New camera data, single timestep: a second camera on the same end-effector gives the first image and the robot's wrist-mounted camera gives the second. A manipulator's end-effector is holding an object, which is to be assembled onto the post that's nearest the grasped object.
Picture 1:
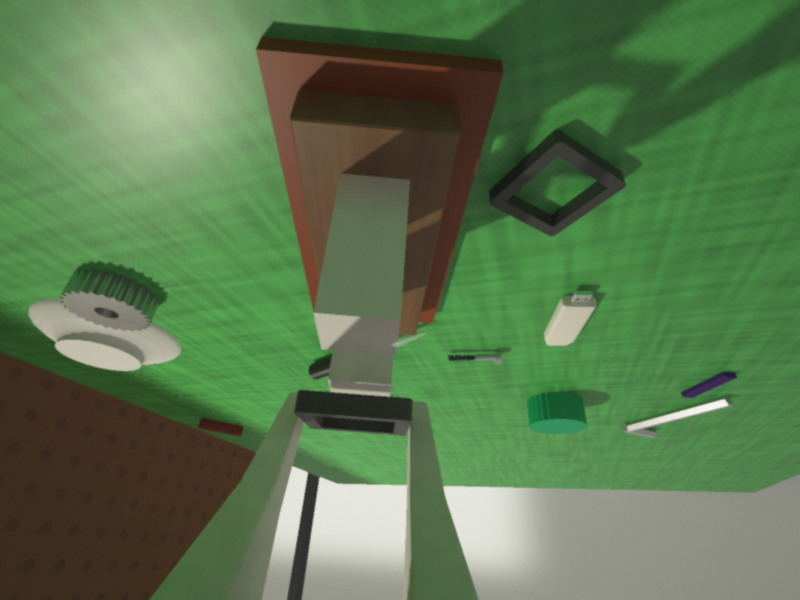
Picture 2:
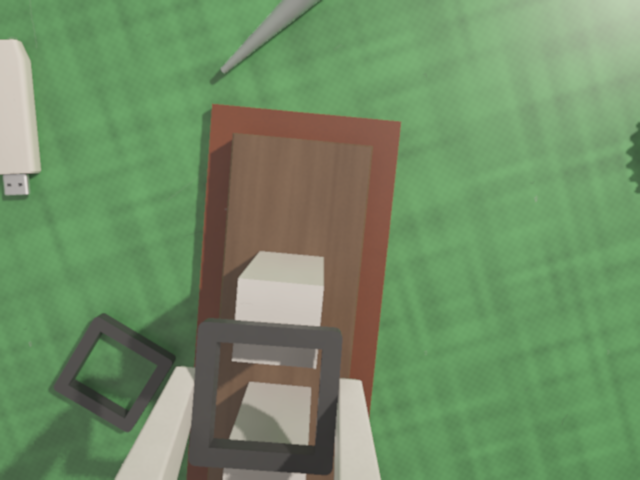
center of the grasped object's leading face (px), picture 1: (357, 404)
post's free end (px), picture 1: (360, 392)
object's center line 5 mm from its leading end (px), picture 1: (356, 422)
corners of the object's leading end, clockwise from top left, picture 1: (296, 389), (413, 398), (406, 417), (313, 410)
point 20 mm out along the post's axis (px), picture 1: (353, 456)
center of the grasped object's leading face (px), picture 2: (267, 391)
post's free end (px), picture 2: (277, 323)
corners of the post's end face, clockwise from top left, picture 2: (238, 278), (323, 286), (315, 368), (232, 360)
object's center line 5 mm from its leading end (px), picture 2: (265, 397)
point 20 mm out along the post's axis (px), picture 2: (269, 350)
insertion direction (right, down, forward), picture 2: [0.01, -0.12, 0.99]
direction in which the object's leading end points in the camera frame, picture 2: [0.00, 0.00, 1.00]
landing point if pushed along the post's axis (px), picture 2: (271, 377)
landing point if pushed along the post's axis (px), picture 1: (360, 378)
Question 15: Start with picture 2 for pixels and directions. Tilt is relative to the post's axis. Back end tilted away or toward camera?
toward
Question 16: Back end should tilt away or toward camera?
away
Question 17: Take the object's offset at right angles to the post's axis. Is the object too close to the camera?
No.
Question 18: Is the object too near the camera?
No
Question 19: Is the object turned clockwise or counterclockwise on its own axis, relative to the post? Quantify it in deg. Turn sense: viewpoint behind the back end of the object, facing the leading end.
1 degree counterclockwise
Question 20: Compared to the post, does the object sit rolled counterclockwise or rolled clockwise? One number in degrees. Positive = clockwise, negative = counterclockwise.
-1
